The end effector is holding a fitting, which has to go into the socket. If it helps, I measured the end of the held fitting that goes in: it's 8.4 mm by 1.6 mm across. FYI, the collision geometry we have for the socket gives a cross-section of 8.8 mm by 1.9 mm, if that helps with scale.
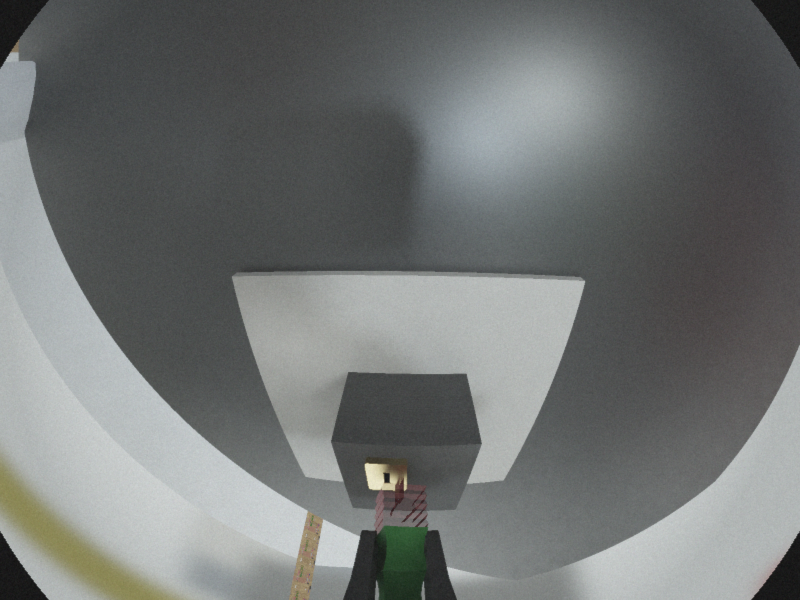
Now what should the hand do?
Swing the fitting's rear end 3 degrees towards the camera, pivoting on its leading end. Turn it 12 degrees counterclockwise, as seen from its rear end. Shift the fitting 5 mm left and 1 mm towards the camera. Then push it straight in.
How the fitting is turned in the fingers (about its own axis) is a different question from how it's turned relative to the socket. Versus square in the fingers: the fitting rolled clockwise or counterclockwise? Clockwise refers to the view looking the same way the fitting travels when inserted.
Clockwise
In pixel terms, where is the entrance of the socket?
[386, 478]
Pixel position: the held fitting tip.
[399, 481]
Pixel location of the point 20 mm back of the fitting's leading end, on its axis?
[399, 530]
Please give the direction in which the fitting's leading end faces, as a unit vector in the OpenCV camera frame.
[0.00, -0.50, 0.87]
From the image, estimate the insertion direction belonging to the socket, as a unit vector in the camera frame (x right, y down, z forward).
[0.03, -0.46, 0.89]
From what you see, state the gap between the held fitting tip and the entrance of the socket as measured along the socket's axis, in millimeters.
0
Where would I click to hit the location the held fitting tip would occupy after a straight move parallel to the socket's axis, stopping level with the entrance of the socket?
[399, 480]
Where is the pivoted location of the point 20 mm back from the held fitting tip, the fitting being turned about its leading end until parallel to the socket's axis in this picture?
[397, 530]
